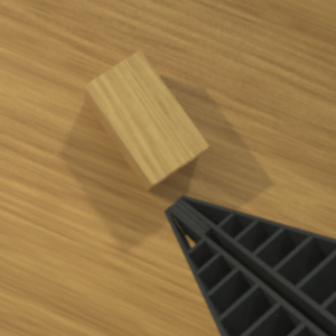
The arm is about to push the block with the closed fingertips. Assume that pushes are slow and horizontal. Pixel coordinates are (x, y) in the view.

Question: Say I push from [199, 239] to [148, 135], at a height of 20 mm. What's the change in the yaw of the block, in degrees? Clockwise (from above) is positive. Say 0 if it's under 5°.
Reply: 0
